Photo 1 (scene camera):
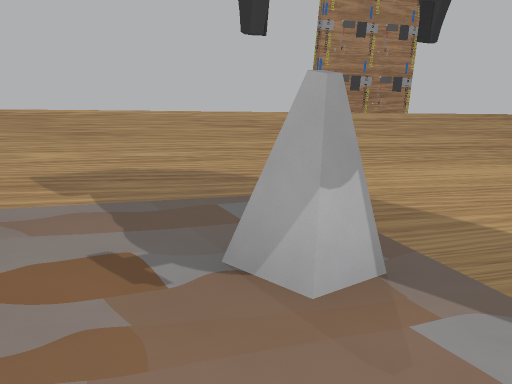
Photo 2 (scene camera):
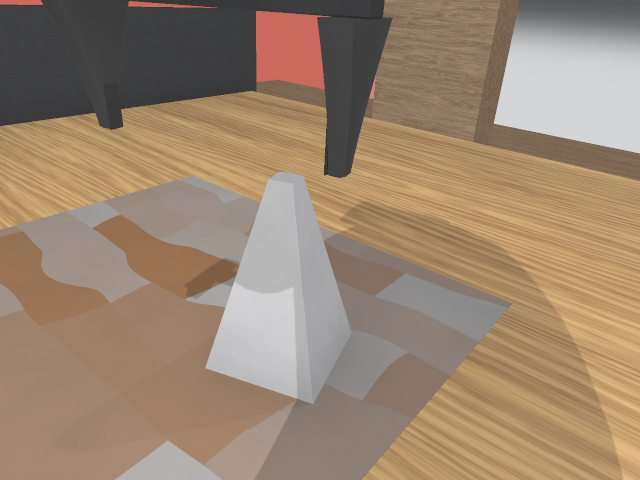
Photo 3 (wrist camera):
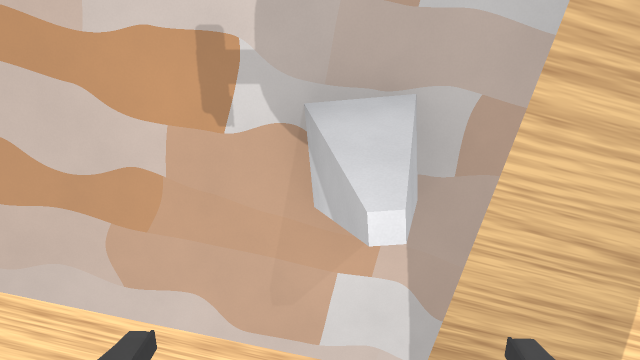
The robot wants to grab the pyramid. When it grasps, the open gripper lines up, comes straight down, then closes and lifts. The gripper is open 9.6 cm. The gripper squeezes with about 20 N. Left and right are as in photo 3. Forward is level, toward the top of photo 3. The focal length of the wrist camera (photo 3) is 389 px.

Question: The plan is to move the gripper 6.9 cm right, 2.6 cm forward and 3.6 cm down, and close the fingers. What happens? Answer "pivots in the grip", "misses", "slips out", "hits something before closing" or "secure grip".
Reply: hits something before closing

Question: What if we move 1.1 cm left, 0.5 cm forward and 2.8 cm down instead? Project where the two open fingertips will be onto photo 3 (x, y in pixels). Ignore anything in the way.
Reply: (156, 267) and (437, 272)

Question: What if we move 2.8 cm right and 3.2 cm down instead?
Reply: (272, 277) and (546, 282)

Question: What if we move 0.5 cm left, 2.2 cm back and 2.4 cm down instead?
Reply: (178, 343) and (451, 348)
